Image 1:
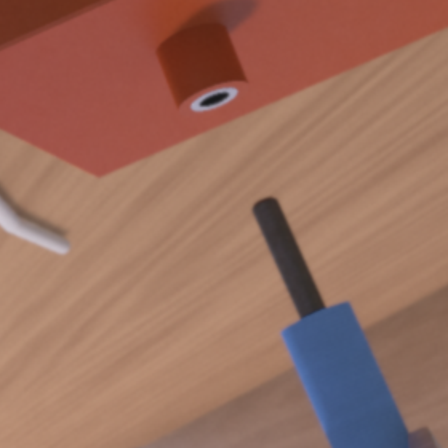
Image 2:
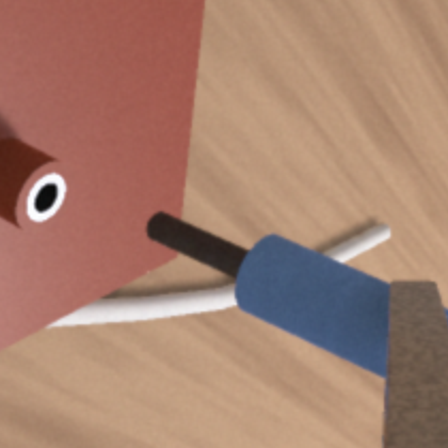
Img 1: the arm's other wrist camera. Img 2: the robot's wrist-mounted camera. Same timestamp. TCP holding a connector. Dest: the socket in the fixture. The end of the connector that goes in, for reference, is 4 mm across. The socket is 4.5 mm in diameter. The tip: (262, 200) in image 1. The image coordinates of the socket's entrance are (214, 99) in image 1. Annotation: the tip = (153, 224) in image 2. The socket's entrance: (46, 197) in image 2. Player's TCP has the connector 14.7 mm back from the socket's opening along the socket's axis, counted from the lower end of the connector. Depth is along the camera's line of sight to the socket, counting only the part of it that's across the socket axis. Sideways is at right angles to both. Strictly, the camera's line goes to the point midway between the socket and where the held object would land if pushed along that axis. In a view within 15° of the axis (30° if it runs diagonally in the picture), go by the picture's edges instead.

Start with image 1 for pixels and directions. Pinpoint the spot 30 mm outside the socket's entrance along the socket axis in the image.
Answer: (293, 299)
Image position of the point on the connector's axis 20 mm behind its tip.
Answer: (321, 330)
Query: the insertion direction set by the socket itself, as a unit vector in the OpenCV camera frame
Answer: [-0.37, -0.92, 0.16]
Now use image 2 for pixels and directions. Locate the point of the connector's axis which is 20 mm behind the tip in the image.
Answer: (273, 278)
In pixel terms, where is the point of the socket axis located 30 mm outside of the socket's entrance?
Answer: (216, 287)
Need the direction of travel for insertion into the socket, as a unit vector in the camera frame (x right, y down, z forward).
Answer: [-0.82, -0.33, 0.47]
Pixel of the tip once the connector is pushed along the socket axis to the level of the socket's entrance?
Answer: (74, 183)
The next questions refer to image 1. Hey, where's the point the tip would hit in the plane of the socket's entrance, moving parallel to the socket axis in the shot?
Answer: (225, 107)
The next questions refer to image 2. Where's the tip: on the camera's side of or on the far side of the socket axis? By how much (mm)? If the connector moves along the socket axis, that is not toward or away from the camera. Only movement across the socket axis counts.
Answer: 4 mm to the far side
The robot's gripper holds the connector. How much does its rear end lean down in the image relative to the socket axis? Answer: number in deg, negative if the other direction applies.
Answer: -2
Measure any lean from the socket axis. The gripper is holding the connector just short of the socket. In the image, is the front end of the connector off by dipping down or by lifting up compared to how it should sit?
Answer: down
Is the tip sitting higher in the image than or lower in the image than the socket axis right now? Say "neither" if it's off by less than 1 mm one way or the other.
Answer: Higher
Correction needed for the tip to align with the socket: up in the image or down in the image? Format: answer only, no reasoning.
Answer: Down
